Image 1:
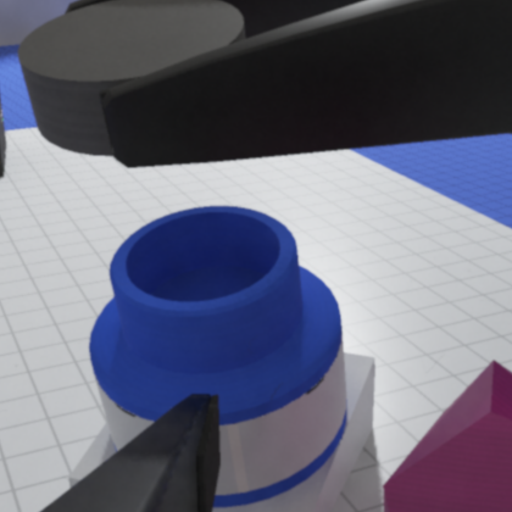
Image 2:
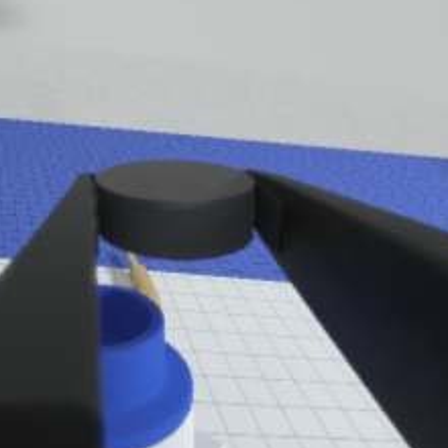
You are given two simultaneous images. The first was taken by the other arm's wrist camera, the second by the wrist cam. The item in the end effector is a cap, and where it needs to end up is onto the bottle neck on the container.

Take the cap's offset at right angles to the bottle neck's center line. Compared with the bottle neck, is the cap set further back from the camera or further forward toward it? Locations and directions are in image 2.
Further back
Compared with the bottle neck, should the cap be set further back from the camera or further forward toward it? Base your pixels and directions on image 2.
Further forward
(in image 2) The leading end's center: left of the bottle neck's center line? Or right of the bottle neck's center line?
Right
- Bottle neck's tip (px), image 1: (202, 253)
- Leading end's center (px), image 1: (144, 104)
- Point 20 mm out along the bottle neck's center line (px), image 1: (187, 165)
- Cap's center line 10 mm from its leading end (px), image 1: (135, 57)
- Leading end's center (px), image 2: (173, 228)
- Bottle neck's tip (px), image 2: (97, 314)
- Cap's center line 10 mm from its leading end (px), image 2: (173, 194)
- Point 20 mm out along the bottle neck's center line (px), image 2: (96, 246)
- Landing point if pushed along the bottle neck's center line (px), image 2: (173, 307)
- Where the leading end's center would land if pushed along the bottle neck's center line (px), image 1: (164, 205)
